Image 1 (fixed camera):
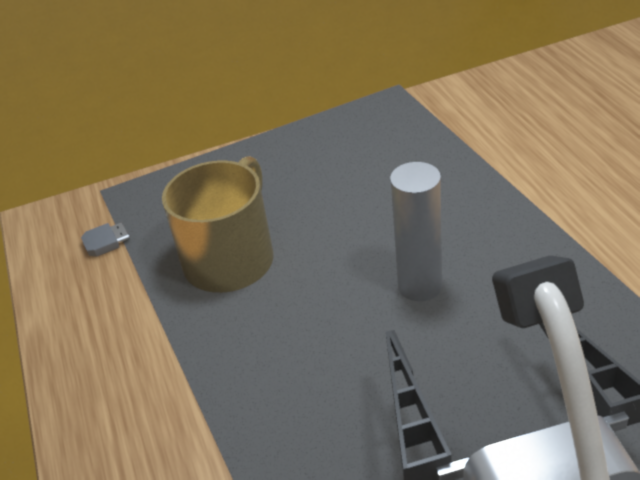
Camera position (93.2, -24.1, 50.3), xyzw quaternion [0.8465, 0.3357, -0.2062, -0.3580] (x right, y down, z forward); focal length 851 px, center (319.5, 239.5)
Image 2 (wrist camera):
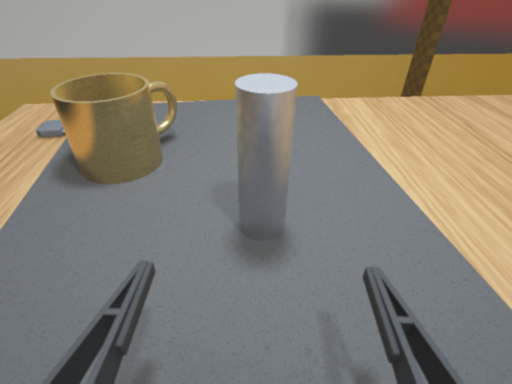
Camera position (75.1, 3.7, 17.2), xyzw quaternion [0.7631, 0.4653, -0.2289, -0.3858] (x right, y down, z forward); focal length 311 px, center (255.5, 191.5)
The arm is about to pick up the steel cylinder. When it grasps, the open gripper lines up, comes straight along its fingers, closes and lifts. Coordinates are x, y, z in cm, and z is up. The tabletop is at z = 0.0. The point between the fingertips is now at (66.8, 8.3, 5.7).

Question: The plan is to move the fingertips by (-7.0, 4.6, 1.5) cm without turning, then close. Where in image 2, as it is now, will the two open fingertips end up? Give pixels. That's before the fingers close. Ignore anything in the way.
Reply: (196, 149) and (345, 152)

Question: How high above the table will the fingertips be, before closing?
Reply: 7.2 cm

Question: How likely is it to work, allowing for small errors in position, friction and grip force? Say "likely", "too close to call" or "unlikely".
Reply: too close to call
